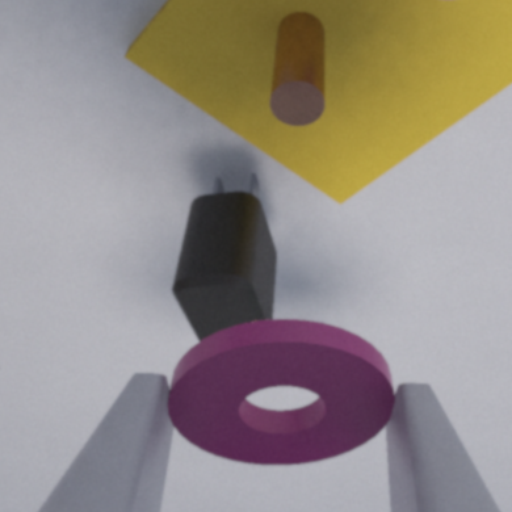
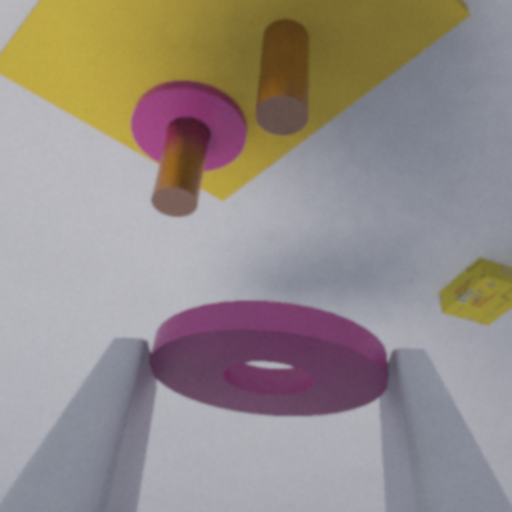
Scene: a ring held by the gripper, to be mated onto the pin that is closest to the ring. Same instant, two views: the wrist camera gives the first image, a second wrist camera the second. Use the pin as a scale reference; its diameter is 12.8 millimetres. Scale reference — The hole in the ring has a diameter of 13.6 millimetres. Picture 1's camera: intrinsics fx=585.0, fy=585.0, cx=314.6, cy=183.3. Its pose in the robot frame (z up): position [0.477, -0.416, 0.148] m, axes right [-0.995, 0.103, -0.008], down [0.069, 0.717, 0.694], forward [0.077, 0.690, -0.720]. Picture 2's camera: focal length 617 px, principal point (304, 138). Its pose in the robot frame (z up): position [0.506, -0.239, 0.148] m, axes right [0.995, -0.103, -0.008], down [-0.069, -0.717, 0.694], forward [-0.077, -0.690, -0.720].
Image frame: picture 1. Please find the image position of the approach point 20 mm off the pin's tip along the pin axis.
(294, 162)
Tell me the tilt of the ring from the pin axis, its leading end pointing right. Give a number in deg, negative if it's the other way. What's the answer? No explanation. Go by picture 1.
-3
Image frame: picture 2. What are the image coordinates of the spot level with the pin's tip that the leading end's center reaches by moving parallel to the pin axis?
(284, 86)
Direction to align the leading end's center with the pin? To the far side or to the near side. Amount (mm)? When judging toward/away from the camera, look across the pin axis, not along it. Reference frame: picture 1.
9.2 mm to the near side
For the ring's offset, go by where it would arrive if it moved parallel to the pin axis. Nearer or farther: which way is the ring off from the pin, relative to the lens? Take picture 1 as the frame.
Farther
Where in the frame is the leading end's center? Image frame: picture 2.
(271, 351)
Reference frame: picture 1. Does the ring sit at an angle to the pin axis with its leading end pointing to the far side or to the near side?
far side
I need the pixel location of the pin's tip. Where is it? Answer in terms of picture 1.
(297, 104)
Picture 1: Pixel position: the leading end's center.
(282, 387)
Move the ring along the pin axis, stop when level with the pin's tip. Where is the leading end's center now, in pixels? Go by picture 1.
(295, 135)
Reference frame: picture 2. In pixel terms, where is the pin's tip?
(282, 116)
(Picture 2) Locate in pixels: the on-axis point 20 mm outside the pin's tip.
(278, 178)
